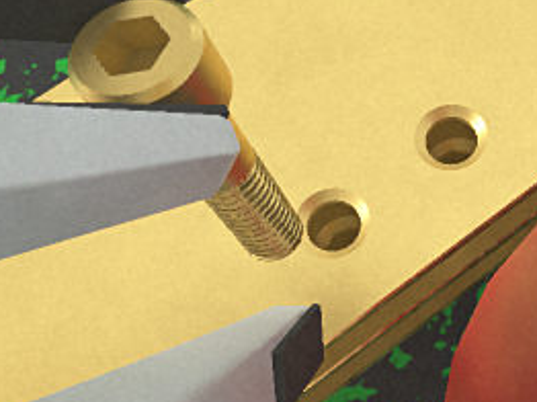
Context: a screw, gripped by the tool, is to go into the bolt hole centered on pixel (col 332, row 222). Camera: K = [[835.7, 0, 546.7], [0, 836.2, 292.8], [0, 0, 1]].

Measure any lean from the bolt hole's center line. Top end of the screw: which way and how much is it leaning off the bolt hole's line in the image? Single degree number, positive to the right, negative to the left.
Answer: -3°
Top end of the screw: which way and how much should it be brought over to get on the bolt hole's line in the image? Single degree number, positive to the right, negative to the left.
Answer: 3°
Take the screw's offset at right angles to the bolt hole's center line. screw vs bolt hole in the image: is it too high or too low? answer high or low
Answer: low
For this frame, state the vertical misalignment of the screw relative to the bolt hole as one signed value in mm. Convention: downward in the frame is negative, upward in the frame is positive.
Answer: -10.7 mm
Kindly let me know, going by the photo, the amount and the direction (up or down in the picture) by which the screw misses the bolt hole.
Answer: Down, 10.7 mm
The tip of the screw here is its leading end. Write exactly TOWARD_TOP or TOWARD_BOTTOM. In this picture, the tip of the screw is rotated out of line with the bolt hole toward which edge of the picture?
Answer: TOWARD_BOTTOM
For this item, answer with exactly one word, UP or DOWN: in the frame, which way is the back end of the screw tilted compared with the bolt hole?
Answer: UP
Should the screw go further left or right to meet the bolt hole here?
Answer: right
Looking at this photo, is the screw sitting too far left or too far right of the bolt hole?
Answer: It's sitting too far left.
